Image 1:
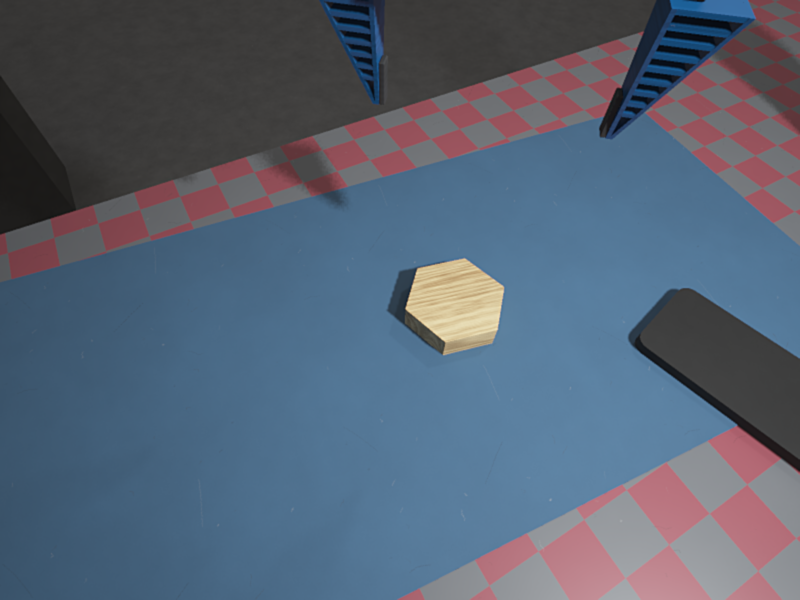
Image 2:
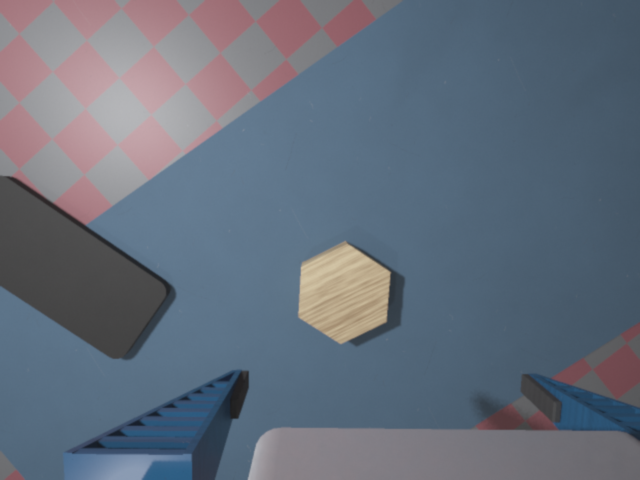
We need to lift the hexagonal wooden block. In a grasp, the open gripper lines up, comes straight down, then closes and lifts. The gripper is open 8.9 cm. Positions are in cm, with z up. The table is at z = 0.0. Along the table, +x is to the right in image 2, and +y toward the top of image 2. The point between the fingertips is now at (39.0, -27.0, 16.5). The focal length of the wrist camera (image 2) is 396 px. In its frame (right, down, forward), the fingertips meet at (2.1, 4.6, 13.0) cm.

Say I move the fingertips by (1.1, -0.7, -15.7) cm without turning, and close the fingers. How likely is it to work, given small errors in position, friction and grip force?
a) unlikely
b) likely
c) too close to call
c
